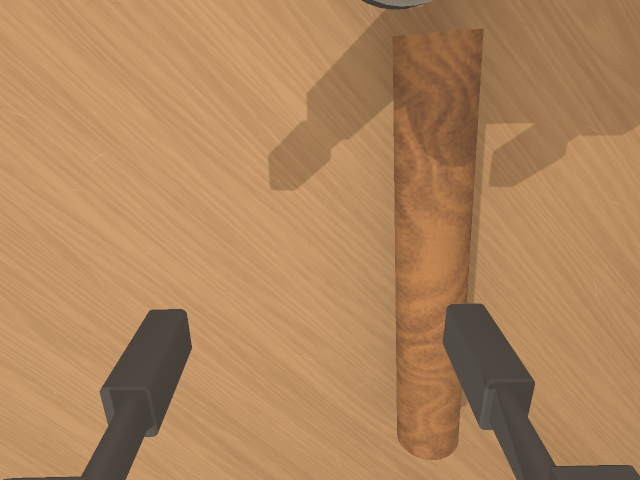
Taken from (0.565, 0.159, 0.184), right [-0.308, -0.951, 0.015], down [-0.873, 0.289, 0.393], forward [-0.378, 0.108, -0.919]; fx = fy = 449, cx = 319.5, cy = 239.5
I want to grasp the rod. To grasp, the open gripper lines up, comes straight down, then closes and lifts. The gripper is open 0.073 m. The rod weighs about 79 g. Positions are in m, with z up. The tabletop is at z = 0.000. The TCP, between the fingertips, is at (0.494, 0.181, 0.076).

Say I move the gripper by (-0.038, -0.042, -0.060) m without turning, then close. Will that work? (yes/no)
yes
